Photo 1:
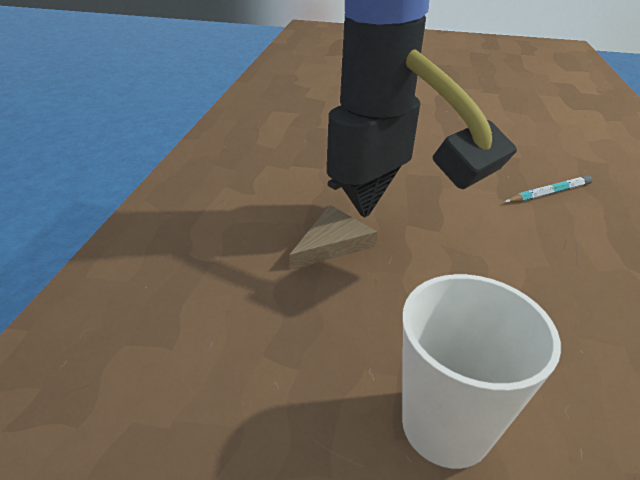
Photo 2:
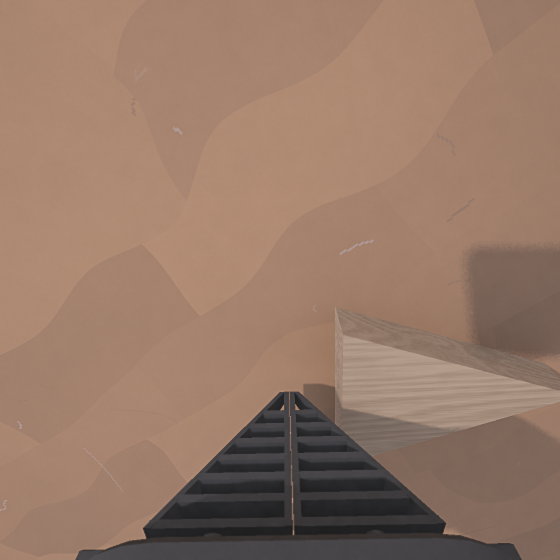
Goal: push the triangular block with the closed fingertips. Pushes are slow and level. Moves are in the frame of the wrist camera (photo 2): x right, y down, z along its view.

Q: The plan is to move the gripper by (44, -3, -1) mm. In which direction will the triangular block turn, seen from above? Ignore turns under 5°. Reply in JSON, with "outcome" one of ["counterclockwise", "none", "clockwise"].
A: {"outcome": "none"}

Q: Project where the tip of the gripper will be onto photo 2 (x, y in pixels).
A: (405, 391)

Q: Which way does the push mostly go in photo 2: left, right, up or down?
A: right

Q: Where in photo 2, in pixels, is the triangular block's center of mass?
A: (411, 385)
